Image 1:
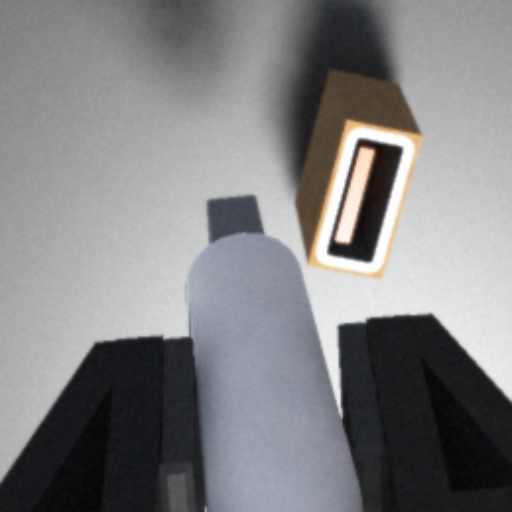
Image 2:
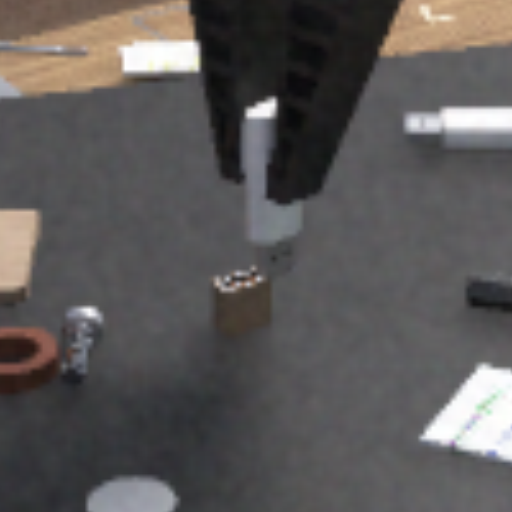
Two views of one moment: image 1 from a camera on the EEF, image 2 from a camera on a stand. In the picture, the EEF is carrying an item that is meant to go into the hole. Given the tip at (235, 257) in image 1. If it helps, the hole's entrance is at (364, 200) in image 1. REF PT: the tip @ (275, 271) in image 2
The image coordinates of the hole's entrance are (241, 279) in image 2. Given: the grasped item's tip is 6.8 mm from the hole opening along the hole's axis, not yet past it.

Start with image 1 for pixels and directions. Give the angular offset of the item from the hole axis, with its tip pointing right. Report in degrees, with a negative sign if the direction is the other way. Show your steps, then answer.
Tip at (235, 257)
30 mm back along its center line: (268, 441)
If it were straight, that would be at (255, 438)
The difference has a component of 12.1 px right
At about 13.95 px/mm, that's 12.1 / 13.95 = 0.9 mm
Its tail end leans asin(0.9 / 30) = 2° that way, so its tip points left
=> -2
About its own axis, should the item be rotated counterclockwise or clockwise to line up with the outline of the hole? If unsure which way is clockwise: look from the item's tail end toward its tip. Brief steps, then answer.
Across its tip, its midline runs from (210, 260) to (260, 255)
Matched to the hole, that would run from (211, 253) to (259, 262)
So it's rolled about 18° counterclockwise
=> clockwise
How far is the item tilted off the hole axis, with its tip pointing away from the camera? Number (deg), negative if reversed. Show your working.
Tip at (235, 257)
30 mm back along its center line: (268, 441)
If it were straight, that would be at (255, 438)
The difference has a component of 5.5 px away from the camera
At about 12.57 px/mm, that's 5.5 / 12.57 = 0.4 mm
Its tail end leans asin(0.4 / 30) = 1° that way, so its tip points towards the camera
=> -1
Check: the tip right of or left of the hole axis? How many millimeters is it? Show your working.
Tip at (235, 257), hole at (364, 200)
Gap along the axis ≈ 6.8 mm
Pushed straight in, it lands at (231, 226)
Its miss has a component of 135.6 px left
Scale that way ≈ 10.57 px/mm
Offset = 135.6 / 10.57 = 12.8 mm
=> 12.8 mm left
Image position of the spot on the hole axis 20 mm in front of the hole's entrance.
(395, 297)
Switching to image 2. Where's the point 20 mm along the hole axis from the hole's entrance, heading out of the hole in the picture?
(239, 217)
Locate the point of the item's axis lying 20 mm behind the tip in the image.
(272, 207)
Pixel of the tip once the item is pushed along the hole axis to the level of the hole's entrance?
(276, 292)
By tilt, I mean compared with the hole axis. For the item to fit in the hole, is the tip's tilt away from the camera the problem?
No
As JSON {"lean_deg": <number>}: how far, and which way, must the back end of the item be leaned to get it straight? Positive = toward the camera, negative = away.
{"lean_deg": 2}
